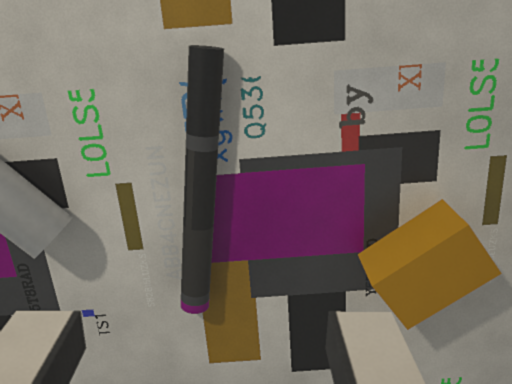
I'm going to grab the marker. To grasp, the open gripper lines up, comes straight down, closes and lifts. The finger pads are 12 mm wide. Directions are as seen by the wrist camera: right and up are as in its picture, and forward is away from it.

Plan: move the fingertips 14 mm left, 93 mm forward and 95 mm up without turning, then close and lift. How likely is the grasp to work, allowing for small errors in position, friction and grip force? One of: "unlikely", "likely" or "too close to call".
too close to call

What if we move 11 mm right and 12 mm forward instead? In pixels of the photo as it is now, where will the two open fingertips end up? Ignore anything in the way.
[140, 316] and [360, 316]

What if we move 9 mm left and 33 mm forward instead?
[94, 299] and [284, 299]
